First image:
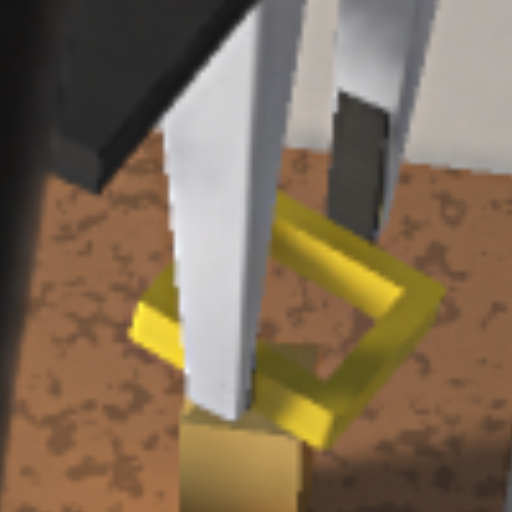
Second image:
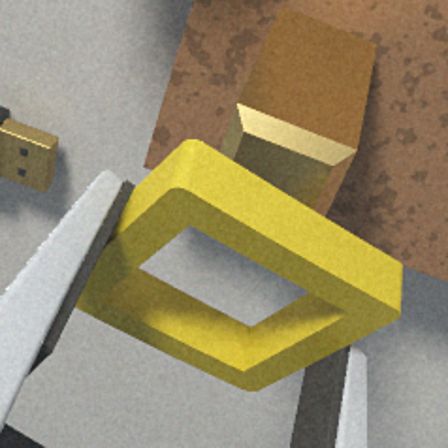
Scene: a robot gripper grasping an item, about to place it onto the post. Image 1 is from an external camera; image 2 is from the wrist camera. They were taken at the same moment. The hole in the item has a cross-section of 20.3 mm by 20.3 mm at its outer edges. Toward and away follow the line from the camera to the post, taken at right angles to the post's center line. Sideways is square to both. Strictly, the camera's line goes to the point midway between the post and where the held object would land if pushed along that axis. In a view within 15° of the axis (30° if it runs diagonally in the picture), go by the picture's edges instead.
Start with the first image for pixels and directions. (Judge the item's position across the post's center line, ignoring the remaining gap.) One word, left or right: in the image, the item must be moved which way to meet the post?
left
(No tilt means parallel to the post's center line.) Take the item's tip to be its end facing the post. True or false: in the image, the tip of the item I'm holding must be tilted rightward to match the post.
True
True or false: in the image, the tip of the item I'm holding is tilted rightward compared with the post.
False
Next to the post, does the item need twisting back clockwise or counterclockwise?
counterclockwise
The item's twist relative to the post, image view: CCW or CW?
CW
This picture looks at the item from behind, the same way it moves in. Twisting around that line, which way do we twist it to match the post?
Counterclockwise.
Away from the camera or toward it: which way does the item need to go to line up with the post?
away
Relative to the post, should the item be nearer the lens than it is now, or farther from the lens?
Farther
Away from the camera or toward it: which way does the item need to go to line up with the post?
away
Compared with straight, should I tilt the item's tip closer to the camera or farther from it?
Farther from the camera.
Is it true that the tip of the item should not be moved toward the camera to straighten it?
Yes
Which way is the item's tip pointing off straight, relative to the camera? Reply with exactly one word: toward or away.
toward
